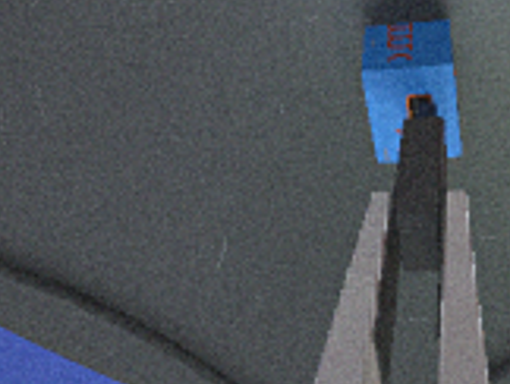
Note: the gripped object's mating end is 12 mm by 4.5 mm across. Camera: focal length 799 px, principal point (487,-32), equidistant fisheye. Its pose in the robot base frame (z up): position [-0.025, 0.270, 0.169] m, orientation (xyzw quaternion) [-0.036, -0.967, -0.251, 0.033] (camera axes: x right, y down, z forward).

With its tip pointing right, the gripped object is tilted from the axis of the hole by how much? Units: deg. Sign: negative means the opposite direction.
4

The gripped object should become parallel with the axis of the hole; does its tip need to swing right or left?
Left

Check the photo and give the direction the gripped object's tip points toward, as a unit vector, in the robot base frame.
[-0.05, 0.14, -0.99]

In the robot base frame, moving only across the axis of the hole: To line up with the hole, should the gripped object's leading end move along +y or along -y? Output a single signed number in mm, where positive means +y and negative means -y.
-0.3

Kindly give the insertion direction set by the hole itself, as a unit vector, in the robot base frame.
[0.00, 0.00, -1.00]

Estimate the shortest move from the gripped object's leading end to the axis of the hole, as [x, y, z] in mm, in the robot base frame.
[1.6, -0.3, 0.0]

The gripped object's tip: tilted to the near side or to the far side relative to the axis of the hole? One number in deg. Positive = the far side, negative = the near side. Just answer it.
8

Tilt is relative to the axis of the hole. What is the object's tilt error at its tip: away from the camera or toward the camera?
The tip is off by 8° away from the camera.

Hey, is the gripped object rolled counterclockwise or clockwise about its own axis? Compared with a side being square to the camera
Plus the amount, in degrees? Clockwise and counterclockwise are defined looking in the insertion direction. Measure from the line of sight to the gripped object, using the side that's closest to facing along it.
Counterclockwise, 7°

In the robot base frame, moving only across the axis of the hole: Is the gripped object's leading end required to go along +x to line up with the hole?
Yes

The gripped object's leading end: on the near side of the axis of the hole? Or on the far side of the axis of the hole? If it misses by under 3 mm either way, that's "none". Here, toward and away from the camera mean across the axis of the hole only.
none

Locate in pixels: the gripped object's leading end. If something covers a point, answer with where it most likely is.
(428,123)

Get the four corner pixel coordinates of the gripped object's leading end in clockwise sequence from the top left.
(417,101), (436,101), (439,143), (420,144)

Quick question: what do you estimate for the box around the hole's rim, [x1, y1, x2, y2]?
[408, 95, 434, 136]

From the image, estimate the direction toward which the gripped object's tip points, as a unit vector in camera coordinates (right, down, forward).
[-0.02, -0.36, 0.93]

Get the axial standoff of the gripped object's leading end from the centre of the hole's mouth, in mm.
2.3 mm

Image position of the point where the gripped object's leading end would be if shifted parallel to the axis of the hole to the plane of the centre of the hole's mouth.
(428,117)
